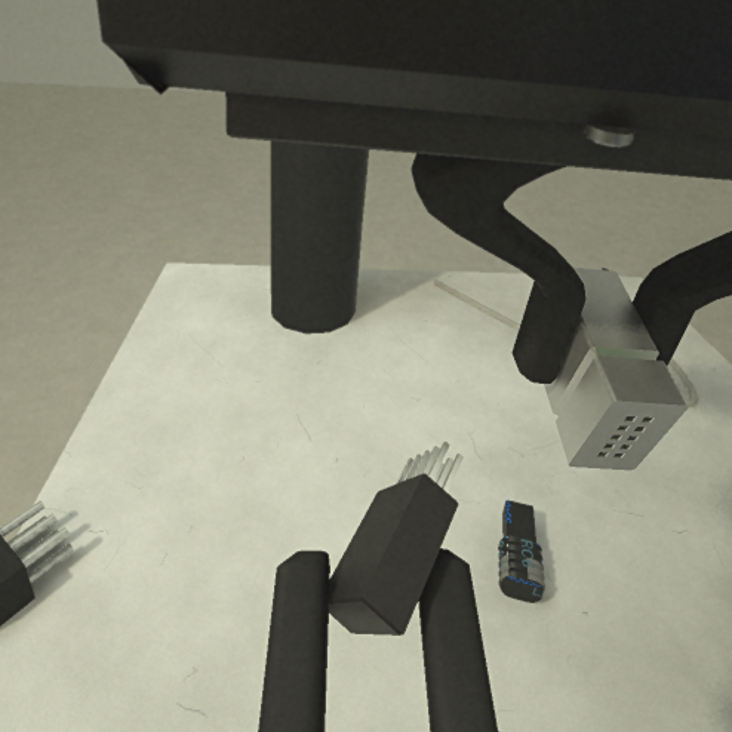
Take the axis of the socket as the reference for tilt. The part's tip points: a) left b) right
b

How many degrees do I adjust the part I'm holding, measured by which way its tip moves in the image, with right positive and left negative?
-28°

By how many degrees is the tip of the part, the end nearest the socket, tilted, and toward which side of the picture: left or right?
28° to the right

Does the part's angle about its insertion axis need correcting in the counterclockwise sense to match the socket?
Yes.

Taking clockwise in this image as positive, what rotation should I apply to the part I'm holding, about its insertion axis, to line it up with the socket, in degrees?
-23°

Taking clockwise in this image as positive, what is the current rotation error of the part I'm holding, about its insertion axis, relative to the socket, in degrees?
+23°

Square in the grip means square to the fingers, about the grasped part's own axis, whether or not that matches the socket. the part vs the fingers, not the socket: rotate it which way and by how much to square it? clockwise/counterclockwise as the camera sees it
counterclockwise, 31°

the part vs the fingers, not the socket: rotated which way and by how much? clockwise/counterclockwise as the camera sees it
clockwise, 31°

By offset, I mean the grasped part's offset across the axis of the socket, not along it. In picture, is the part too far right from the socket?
No

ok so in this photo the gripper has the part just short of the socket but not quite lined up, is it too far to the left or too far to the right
too far to the left

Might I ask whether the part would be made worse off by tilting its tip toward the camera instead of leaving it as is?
No
